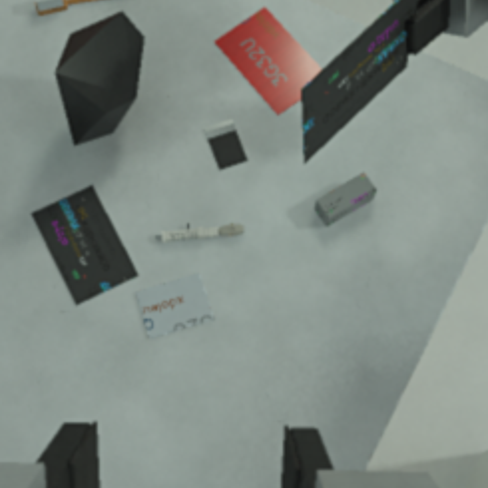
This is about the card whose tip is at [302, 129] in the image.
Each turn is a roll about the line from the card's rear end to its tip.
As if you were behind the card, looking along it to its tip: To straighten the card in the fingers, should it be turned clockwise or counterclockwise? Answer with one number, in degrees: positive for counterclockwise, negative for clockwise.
-17.7
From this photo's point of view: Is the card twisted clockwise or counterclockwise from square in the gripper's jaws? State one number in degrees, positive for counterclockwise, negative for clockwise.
-17.7
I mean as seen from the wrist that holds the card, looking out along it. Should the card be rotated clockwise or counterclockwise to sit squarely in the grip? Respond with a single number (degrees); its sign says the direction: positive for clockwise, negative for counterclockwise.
17.7
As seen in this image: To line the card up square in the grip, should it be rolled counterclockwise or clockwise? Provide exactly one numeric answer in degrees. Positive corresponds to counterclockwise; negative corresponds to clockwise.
17.7
